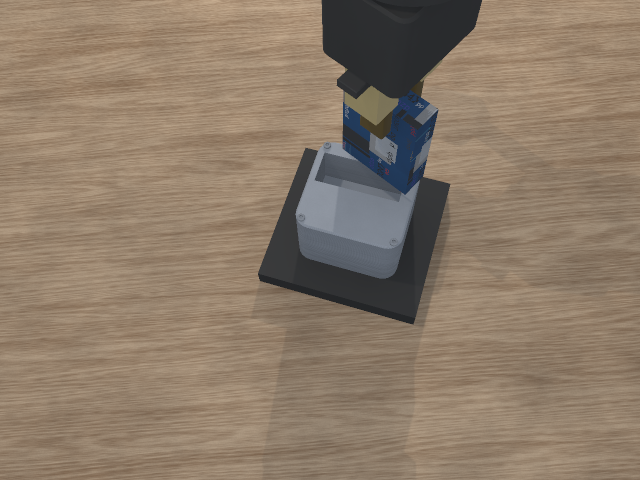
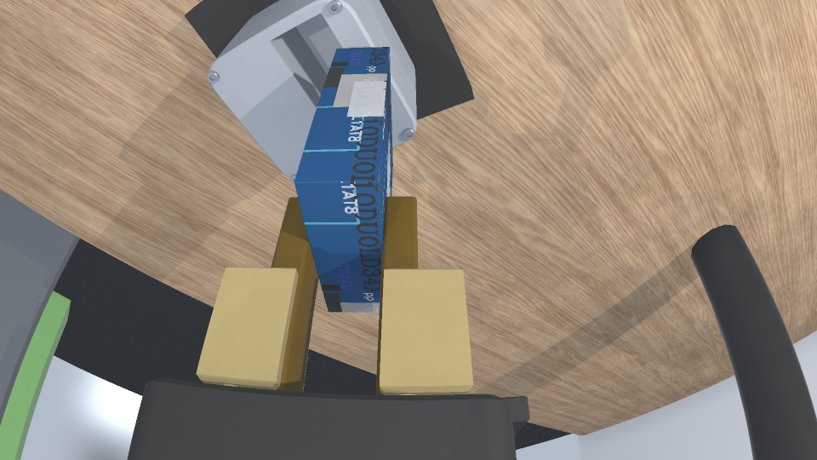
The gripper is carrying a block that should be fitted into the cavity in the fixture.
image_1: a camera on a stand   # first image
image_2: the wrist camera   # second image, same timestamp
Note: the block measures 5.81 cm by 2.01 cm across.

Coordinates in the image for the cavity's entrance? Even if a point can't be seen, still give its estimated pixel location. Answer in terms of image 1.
(360, 176)

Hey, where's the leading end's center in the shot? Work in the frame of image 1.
(382, 162)

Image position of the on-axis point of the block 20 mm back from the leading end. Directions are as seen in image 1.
(384, 146)

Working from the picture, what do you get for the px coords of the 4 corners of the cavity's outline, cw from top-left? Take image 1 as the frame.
(324, 152), (407, 173), (398, 202), (314, 180)

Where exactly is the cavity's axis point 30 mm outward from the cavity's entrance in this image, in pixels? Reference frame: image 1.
(362, 153)

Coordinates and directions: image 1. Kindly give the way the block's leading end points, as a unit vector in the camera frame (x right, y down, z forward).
[0.03, 0.43, 0.90]

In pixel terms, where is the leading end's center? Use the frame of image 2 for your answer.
(367, 111)

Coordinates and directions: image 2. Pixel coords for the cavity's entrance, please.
(333, 86)

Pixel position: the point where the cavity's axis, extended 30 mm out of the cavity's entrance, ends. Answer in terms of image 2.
(322, 125)

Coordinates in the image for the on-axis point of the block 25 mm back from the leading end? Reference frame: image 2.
(362, 146)

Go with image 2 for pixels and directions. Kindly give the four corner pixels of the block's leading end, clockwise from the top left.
(336, 48), (389, 46), (393, 164), (349, 165)

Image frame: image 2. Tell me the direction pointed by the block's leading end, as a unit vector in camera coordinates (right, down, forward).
[0.00, -0.74, 0.67]

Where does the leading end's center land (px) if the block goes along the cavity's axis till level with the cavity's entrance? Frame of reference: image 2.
(368, 99)

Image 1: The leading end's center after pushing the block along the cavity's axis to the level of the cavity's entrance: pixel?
(381, 169)

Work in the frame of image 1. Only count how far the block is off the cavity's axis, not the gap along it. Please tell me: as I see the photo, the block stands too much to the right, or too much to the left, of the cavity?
Too much to the right

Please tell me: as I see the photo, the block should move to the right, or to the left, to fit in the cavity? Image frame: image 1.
To the left

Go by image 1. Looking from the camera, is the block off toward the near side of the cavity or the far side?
Far side

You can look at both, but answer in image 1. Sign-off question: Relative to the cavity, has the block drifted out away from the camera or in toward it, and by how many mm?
Out away from the camera, 7.7 mm

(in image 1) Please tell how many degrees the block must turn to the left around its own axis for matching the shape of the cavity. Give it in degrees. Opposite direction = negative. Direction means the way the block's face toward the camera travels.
-24.9

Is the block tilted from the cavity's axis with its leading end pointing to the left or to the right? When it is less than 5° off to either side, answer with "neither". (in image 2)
neither

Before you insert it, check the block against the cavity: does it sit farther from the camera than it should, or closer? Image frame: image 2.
Farther

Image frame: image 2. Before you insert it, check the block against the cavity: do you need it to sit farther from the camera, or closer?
Closer

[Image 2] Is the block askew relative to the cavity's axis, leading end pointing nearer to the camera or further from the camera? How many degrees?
0.0°
